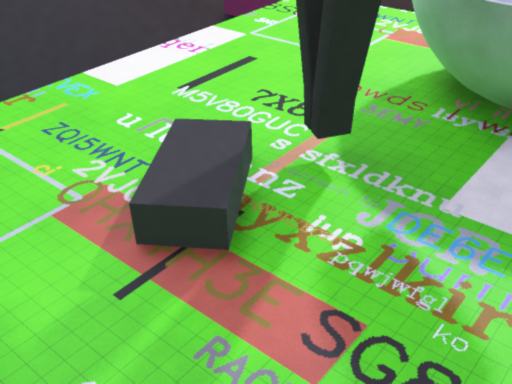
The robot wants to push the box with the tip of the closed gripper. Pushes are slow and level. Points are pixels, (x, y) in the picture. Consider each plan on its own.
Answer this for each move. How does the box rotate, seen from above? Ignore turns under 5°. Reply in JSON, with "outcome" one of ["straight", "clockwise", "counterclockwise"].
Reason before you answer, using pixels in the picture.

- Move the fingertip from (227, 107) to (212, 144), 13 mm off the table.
Center of mass: (199, 176)
Looking along the push, its line passes 1 mm left of the center of mass.
That leaves almost no lever to turn it.
Answer: {"outcome": "straight"}

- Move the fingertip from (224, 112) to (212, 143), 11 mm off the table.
Center of mass: (199, 176)
The line of the push goes through the center of mass.
That leaves almost no lever to turn it.
Answer: {"outcome": "straight"}
